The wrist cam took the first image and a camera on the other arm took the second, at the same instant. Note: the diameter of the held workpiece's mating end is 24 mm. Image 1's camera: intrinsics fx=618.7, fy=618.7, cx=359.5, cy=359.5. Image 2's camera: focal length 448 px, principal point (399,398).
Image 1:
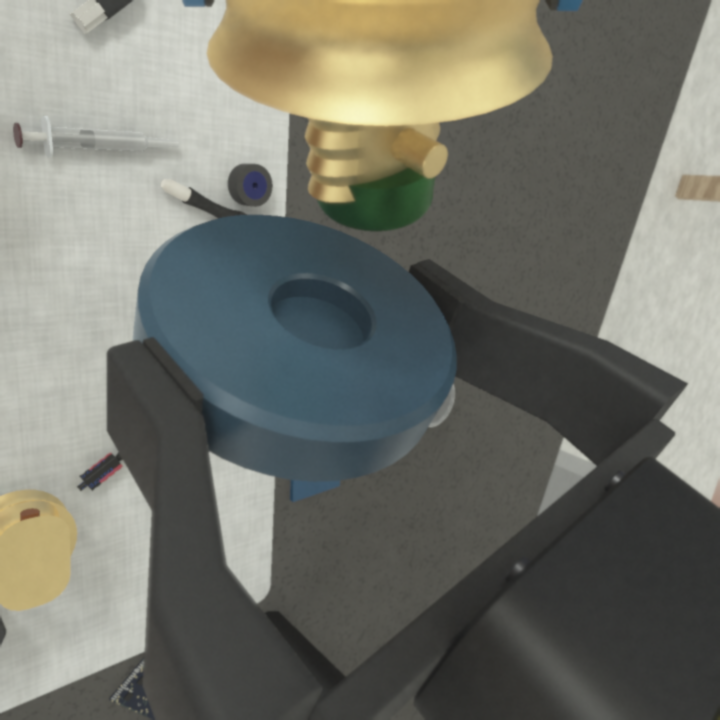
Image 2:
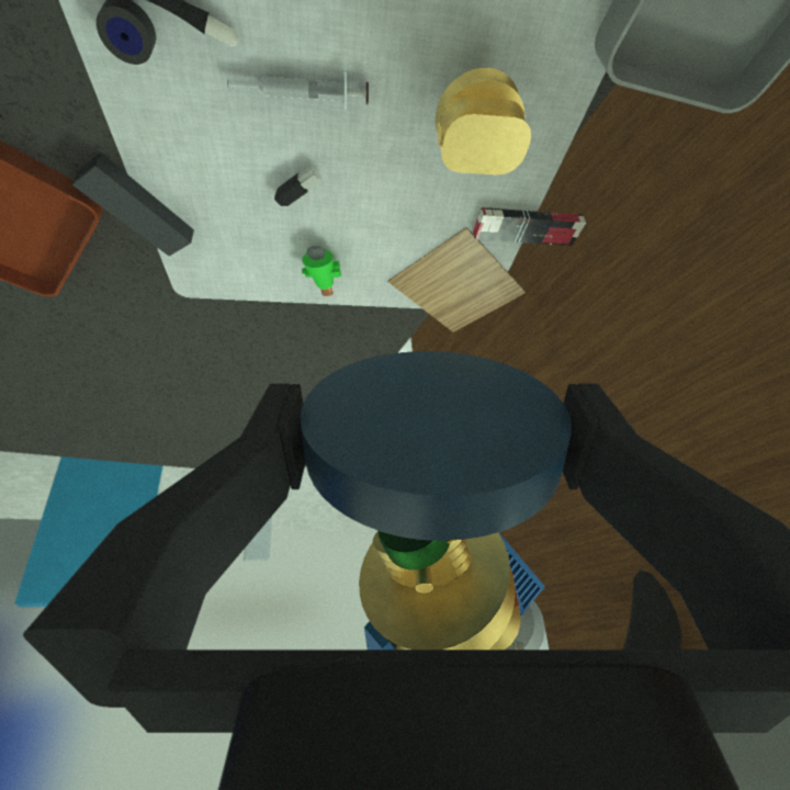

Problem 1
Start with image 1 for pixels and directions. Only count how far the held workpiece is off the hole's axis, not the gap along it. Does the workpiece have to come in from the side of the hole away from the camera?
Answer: Yes

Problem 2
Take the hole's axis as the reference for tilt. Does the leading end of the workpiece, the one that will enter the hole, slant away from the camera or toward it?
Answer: away

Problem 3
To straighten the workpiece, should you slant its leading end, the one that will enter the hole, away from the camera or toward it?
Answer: toward

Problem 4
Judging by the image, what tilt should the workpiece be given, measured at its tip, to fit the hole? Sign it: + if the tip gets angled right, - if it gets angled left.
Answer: -17°

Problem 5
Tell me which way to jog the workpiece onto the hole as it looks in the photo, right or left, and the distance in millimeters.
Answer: Left, 2 millimeters

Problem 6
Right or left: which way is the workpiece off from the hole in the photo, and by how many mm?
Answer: Right, 2 mm

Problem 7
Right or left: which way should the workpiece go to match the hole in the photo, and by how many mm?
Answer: Left, 2 mm
